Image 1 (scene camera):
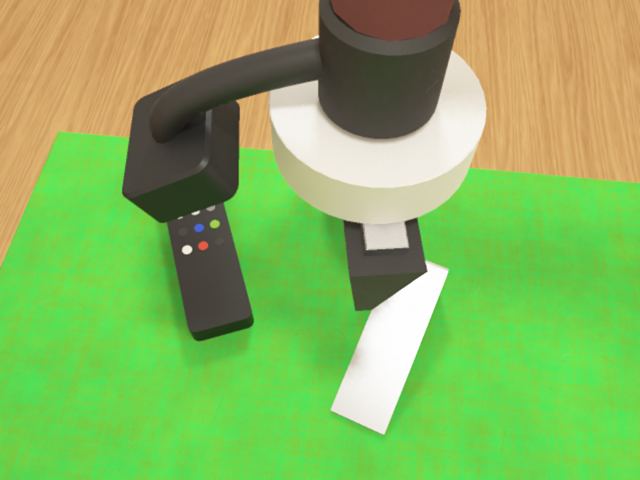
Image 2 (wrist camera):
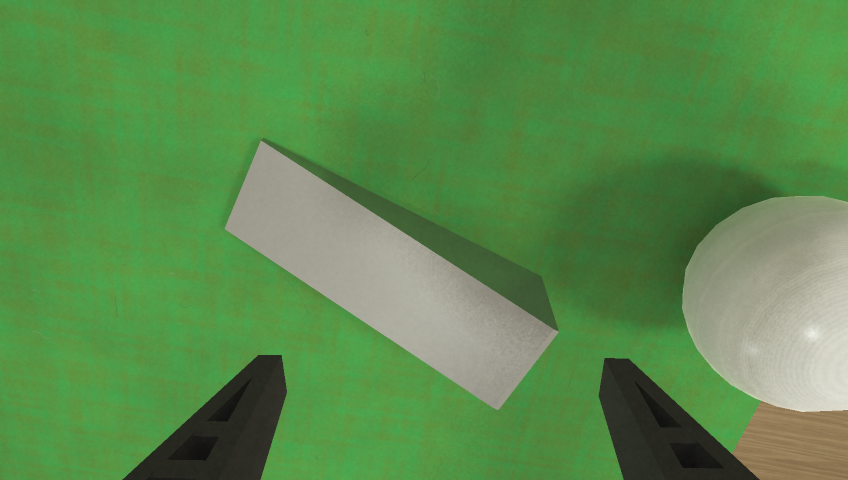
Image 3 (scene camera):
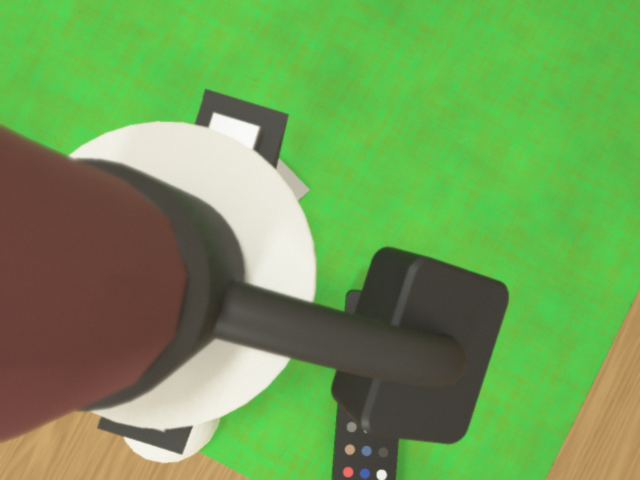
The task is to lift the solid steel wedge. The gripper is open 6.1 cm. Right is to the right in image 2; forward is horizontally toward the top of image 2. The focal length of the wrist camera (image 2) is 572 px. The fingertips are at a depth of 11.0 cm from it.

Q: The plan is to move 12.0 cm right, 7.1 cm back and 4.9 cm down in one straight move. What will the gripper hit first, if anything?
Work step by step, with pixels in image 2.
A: Path of the gripper's tip: (441, 375) to (818, 459)
Height above the table: 10.4 cm to 5.5 cm
Nothing is in the way.
Answer: Nothing

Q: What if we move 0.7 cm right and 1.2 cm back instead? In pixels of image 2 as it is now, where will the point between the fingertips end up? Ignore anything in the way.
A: (476, 424)

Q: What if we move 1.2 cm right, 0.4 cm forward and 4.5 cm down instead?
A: (487, 250)
